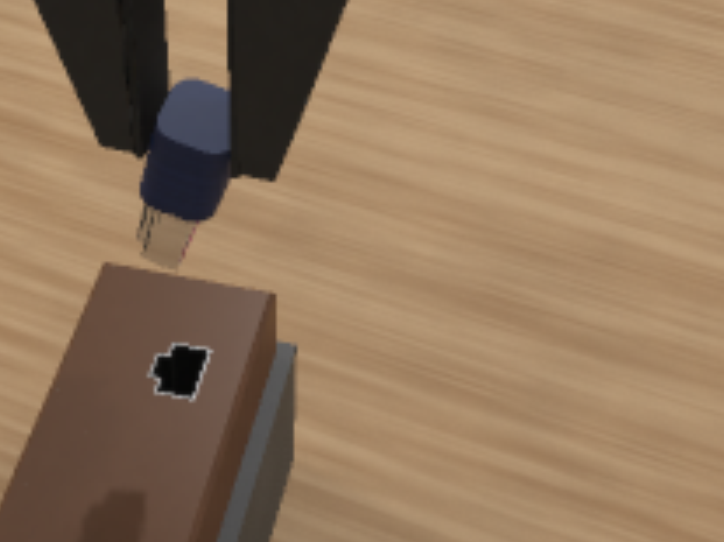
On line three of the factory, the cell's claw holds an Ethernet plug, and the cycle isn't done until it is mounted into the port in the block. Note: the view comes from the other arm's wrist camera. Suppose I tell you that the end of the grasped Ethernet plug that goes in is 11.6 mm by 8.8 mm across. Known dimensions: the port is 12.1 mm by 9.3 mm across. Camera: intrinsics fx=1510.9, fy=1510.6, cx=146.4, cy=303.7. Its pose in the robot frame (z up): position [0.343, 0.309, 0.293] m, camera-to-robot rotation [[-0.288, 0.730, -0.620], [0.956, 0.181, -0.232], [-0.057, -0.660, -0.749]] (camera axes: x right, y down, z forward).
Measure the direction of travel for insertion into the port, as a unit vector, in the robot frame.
[0.00, 0.00, -1.00]
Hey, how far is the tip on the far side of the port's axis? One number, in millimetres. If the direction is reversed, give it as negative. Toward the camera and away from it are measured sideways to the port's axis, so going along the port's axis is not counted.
-0.9
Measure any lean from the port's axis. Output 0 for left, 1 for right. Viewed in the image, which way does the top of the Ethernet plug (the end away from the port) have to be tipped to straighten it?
0
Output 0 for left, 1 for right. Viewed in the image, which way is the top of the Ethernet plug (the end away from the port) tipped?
1
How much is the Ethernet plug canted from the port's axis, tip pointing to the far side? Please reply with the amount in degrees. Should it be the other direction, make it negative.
4
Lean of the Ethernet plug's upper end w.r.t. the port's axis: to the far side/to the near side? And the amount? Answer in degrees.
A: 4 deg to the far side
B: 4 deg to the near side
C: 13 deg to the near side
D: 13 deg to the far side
B
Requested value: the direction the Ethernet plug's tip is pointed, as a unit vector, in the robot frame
[0.00, -0.22, -0.98]
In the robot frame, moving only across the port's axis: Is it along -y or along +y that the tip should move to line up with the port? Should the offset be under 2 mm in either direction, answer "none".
none
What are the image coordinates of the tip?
[169, 242]
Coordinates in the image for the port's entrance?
[183, 370]
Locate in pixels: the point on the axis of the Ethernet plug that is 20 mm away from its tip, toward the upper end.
[189, 166]
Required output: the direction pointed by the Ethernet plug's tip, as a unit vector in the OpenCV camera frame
[-0.16, 0.60, 0.78]
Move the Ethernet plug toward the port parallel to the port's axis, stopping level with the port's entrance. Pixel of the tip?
[178, 374]
